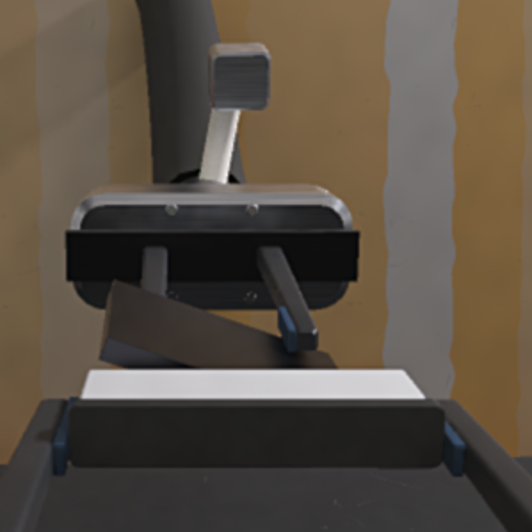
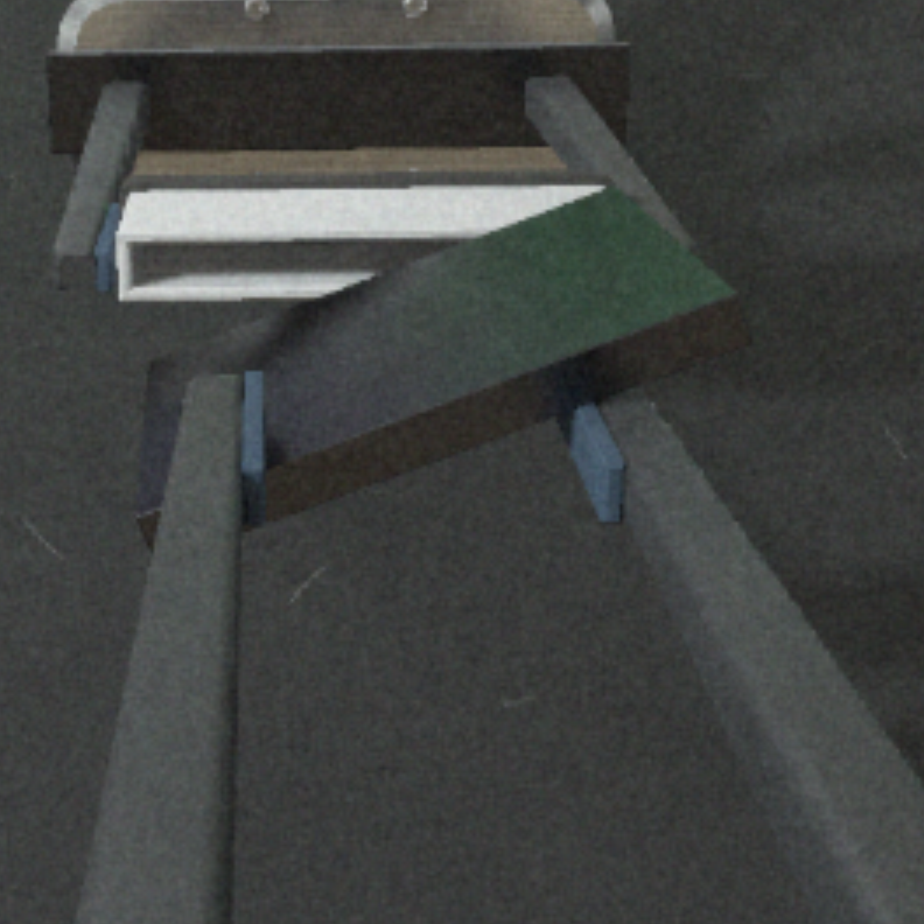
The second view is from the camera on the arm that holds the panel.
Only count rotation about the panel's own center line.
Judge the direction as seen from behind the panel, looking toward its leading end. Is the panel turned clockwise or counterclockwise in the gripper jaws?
Counterclockwise
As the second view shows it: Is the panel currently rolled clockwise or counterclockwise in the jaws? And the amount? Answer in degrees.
20.3° counterclockwise
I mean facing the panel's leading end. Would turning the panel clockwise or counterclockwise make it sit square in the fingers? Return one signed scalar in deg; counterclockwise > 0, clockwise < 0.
+20.3
